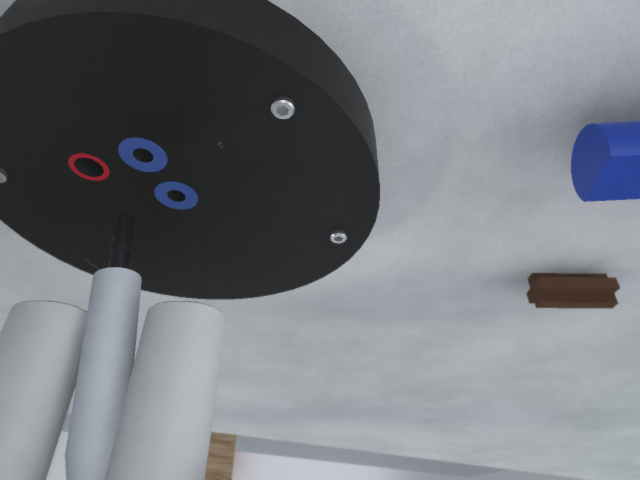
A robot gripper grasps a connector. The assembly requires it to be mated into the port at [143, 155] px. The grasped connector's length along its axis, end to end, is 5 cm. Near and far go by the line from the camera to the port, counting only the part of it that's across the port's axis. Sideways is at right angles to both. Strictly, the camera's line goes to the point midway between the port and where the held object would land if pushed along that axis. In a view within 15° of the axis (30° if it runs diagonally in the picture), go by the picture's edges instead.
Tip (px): (125, 216)
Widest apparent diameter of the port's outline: 22 px
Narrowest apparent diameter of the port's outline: 13 px
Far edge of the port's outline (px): (141, 161)
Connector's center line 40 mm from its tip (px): (99, 430)
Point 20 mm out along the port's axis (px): (117, 234)
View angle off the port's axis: 48°
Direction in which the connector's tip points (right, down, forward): [-0.13, -0.83, 0.54]
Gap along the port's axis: 12.5 mm
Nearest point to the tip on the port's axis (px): (127, 202)
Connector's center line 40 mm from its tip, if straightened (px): (55, 430)
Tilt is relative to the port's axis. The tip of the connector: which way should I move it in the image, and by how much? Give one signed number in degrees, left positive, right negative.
-8°
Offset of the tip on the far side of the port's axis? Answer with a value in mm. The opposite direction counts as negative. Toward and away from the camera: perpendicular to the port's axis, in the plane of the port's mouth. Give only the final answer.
4.8
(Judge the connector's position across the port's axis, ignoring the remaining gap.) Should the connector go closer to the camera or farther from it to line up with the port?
Closer
